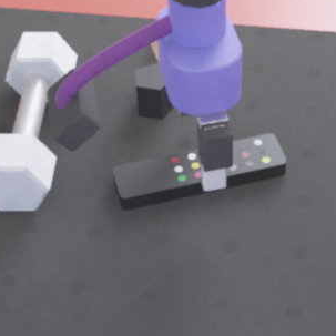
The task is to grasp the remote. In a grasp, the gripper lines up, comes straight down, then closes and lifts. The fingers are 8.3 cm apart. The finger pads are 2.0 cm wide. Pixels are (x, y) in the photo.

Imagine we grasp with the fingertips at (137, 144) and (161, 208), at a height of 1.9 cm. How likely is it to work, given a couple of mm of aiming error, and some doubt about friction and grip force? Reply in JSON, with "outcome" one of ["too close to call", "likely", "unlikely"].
{"outcome": "unlikely"}
